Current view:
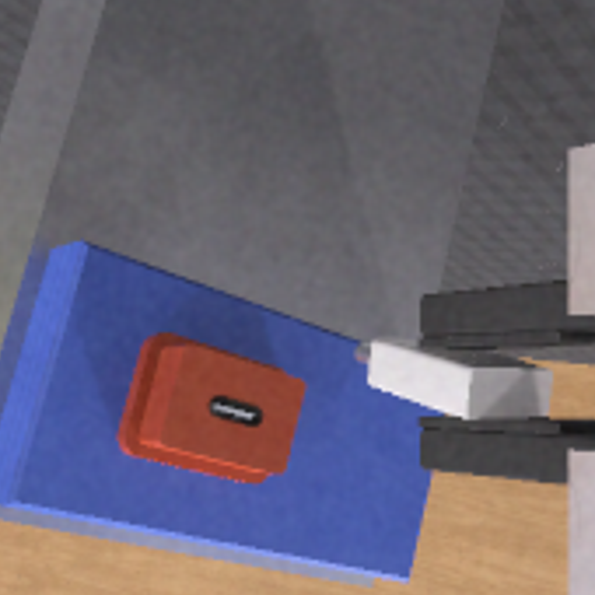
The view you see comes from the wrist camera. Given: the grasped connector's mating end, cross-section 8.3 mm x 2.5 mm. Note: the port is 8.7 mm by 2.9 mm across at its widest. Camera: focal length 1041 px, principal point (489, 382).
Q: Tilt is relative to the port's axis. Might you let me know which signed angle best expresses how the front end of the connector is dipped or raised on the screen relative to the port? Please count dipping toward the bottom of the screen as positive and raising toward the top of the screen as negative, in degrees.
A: -11°

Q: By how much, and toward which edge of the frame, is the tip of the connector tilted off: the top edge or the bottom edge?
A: 11° toward the top edge

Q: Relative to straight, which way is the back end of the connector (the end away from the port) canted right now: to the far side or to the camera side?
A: Camera side

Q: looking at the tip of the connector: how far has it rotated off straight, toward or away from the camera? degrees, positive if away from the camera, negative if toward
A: +4°

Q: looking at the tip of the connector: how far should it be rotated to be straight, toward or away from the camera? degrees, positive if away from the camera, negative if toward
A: -4°

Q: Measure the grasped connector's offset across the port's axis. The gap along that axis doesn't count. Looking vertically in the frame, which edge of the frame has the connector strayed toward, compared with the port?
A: The top edge

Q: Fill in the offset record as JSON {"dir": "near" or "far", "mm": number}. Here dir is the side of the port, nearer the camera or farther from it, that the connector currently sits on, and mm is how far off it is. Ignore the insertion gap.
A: {"dir": "far", "mm": 5.0}

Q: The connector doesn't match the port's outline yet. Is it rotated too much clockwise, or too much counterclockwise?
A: It's rotated too much counterclockwise.

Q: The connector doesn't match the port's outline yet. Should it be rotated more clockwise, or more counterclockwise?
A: It should be rotated more clockwise.

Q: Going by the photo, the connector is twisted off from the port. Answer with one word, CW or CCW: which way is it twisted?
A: CCW
